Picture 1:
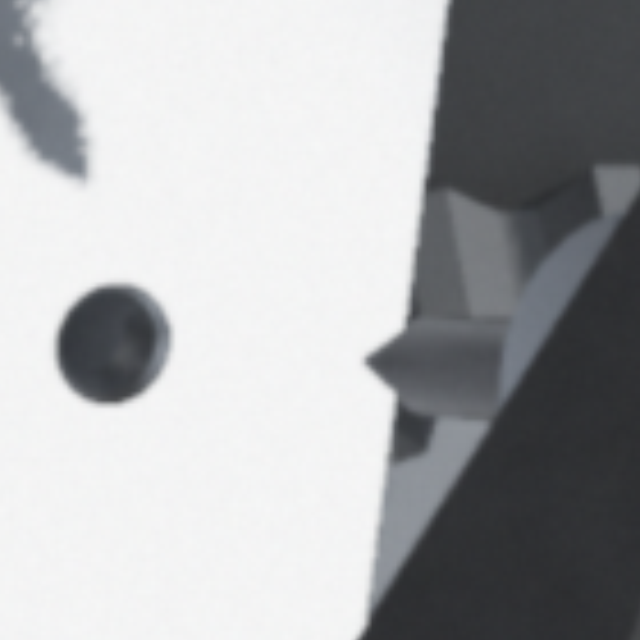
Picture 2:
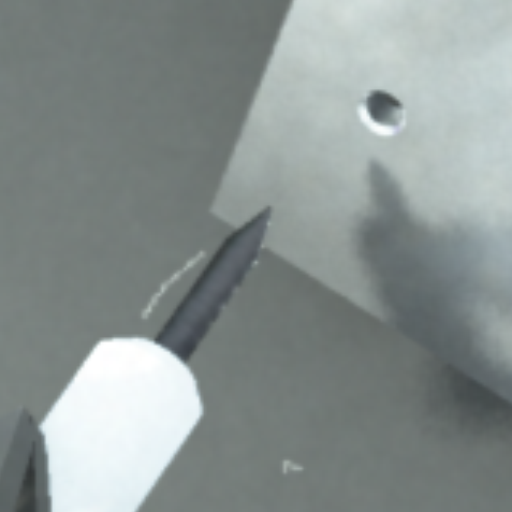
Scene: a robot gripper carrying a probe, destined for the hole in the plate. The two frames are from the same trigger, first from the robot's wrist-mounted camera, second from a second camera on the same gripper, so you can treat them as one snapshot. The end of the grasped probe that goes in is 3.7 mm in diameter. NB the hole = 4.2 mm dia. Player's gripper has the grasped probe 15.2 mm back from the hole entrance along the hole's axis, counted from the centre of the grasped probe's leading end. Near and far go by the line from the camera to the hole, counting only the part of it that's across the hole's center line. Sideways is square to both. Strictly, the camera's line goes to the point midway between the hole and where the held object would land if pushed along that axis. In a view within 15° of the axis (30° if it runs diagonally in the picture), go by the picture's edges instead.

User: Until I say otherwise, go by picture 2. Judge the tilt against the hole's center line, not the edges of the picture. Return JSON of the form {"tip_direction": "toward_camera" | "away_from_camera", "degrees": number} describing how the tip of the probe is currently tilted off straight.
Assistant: {"tip_direction": "toward_camera", "degrees": 10}

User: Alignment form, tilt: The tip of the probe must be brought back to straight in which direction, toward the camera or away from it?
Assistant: The tip must be brought back 10° away from the camera.

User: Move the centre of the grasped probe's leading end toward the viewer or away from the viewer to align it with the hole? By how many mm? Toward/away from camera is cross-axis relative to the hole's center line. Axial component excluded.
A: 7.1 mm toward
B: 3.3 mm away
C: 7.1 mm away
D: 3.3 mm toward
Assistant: D

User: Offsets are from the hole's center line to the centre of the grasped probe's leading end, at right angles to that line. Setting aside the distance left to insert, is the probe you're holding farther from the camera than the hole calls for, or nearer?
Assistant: Farther
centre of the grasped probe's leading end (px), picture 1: (366, 360)
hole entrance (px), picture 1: (113, 344)
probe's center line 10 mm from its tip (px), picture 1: (489, 369)
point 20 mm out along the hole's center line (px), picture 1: (330, 461)
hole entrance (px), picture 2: (382, 112)
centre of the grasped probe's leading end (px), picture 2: (270, 208)
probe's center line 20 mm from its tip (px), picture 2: (160, 365)
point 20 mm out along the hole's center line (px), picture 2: (284, 240)
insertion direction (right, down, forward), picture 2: [0.56, -0.73, 0.40]
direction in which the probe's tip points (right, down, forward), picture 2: [0.56, -0.80, 0.23]
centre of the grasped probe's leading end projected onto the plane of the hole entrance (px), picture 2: (344, 114)
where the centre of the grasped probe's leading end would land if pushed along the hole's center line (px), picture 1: (200, 279)

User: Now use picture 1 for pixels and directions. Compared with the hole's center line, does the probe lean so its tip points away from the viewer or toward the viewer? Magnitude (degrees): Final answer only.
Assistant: 5 degrees away

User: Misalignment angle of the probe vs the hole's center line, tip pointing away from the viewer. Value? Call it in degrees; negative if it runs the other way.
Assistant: 5
